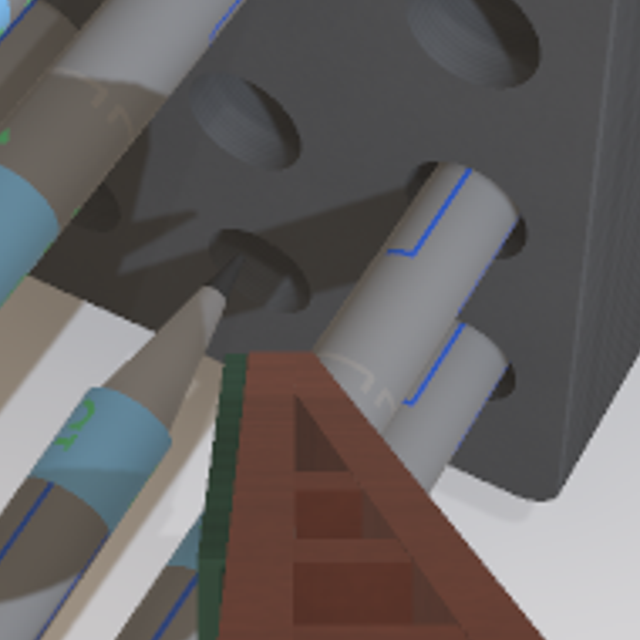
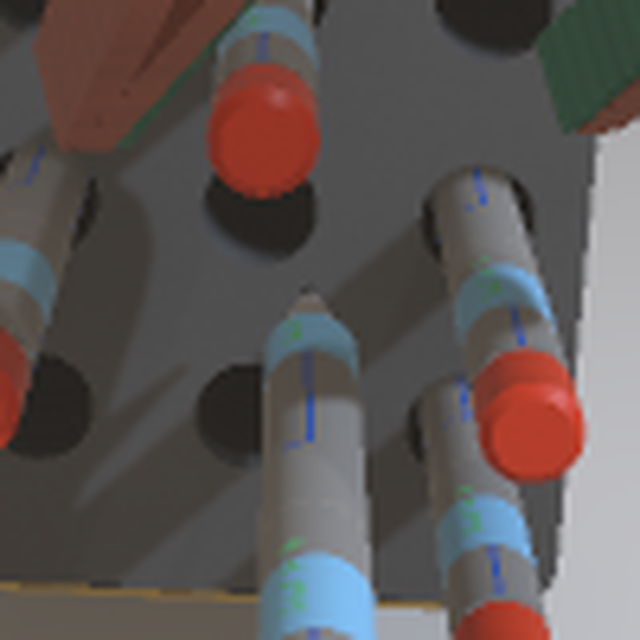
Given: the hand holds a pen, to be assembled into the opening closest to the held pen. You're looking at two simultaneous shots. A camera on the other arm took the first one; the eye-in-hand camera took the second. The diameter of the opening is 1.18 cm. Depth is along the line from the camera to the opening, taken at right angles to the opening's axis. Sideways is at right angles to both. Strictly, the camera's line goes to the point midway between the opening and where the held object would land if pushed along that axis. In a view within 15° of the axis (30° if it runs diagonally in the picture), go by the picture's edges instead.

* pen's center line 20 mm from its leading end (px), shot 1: (122, 429)
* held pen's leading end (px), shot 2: (309, 289)
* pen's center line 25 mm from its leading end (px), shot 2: (311, 379)
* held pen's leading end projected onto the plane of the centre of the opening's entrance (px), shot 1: (297, 178)
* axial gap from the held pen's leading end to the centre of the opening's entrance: 10.2 mm
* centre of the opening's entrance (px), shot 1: (244, 121)
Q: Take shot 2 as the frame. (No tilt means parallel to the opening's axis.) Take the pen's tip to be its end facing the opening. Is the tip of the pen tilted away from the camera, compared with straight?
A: No
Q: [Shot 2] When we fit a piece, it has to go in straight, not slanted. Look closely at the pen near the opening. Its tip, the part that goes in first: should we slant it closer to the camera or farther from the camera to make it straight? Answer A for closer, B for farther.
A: B
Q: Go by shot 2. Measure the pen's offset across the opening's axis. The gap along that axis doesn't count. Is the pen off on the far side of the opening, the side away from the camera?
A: Yes
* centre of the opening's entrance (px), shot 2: (259, 210)
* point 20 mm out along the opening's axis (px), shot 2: (257, 264)
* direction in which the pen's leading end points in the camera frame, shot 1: [0.49, -0.75, 0.45]
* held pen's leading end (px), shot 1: (240, 257)
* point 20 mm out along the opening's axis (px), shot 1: (125, 277)
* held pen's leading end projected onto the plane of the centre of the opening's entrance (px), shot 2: (308, 260)
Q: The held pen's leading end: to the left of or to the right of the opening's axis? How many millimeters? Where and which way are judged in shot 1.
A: 7.0 mm right
